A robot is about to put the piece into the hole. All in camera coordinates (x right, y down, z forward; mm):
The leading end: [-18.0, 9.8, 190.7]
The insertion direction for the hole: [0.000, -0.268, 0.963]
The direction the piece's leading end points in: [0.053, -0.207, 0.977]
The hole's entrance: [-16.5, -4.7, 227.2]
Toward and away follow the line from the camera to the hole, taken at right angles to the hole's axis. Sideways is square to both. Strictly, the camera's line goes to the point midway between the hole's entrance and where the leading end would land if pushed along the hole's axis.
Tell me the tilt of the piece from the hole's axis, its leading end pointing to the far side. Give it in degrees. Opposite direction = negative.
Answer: 2.6
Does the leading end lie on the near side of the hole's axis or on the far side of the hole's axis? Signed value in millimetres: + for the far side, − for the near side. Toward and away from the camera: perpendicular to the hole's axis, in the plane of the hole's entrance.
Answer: 4.4
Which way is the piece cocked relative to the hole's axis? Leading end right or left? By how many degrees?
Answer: 3.9 deg right
